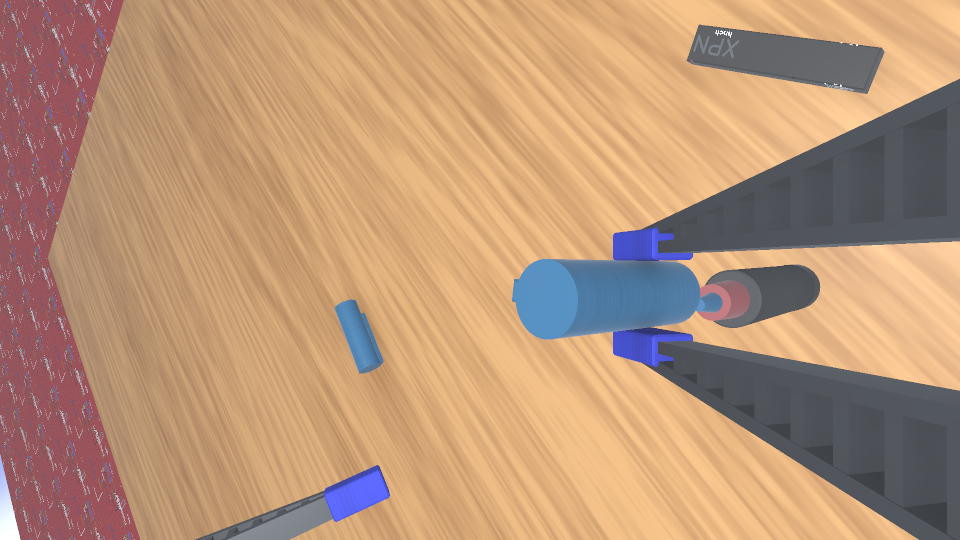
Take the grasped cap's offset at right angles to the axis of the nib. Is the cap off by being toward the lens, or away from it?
Toward the lens, 1 mm.
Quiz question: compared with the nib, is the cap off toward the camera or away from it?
Toward it
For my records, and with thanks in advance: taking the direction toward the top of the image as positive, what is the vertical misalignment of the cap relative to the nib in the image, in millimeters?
+5 mm
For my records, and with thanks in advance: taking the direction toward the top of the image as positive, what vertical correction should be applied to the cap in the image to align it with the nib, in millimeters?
-5 mm
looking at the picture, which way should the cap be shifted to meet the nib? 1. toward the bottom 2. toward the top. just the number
1
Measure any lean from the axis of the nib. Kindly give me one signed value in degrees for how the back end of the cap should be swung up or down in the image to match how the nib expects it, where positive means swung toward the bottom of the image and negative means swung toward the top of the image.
+3°
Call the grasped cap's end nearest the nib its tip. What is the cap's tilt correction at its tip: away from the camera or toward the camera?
The tip needs 6° away from the camera.
